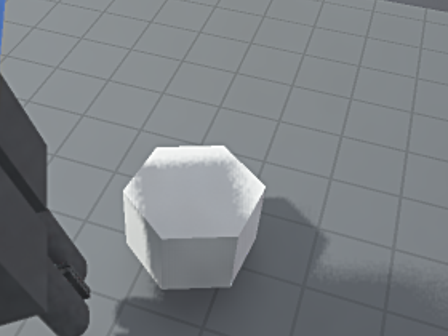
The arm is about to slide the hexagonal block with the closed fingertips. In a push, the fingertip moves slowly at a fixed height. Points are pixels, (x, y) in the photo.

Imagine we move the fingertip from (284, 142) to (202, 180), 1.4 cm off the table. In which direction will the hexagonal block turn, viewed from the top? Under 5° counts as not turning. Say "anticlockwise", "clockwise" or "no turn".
anticlockwise
